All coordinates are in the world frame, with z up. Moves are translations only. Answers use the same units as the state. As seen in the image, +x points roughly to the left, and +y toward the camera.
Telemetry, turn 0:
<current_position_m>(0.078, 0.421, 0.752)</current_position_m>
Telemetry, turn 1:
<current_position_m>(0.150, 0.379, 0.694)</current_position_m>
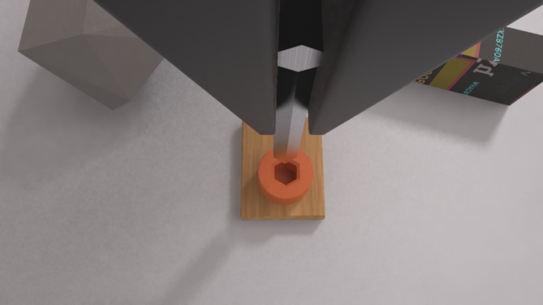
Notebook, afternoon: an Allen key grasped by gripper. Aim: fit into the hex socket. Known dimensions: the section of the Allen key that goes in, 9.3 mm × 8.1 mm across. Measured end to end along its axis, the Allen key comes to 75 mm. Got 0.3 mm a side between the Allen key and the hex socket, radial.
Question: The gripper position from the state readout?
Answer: (0.150, 0.379, 0.694)
